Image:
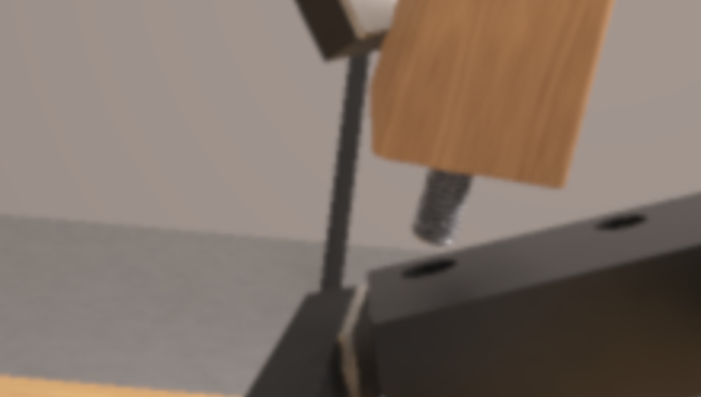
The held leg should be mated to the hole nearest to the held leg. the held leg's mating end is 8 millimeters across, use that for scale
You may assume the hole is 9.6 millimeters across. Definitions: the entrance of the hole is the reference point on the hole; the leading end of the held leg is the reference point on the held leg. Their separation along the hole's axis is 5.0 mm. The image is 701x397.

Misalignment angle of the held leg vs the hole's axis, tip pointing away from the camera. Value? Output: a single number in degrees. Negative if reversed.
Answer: 18.3

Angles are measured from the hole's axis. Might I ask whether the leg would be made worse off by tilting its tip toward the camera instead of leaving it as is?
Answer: No

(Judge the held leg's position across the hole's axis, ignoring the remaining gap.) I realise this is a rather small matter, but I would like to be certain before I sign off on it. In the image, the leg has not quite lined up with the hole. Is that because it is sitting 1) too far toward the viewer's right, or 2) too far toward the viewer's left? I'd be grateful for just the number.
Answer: 1

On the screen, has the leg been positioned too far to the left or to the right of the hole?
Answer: It has been positioned too far to the right.

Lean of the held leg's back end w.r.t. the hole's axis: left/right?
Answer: right

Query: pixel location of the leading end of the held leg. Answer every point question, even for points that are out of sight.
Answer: [433, 234]

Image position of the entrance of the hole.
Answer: [428, 268]

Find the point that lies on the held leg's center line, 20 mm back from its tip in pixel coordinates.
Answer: [464, 125]

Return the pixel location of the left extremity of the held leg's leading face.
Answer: [410, 230]

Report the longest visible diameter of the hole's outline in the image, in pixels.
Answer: 58

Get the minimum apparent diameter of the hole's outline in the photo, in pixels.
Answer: 14

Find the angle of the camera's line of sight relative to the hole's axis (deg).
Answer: 76.6

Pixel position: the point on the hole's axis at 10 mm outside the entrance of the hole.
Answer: [419, 208]

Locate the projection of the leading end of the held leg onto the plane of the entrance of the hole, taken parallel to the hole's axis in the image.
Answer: [437, 264]
